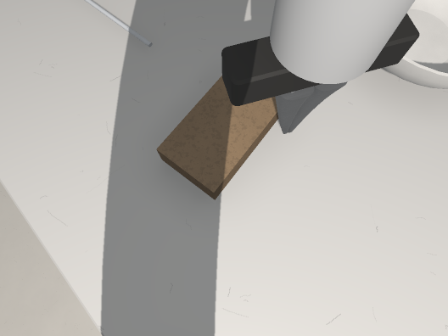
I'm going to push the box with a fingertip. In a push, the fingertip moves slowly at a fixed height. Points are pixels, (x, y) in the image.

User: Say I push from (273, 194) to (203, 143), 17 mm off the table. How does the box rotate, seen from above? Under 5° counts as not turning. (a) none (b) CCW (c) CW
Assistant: c
